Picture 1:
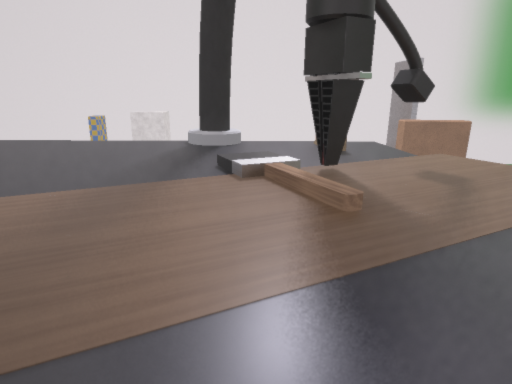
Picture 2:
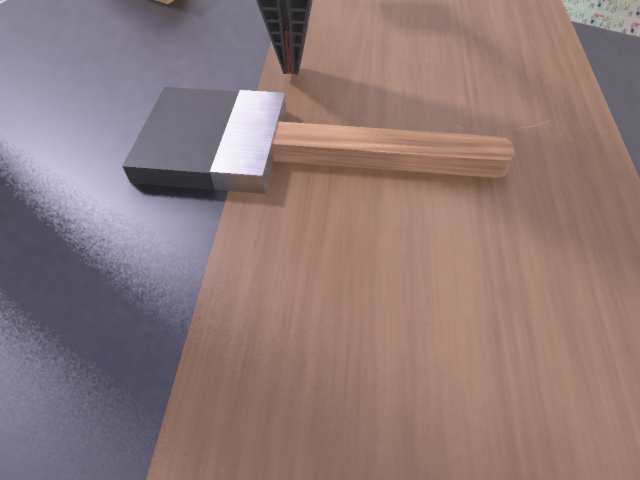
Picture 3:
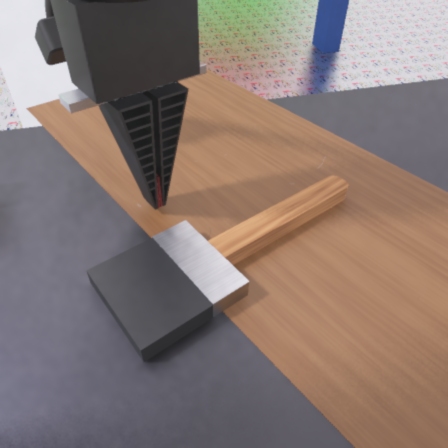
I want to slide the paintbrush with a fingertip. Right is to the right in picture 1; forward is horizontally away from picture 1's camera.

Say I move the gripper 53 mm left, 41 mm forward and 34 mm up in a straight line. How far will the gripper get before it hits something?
All the way
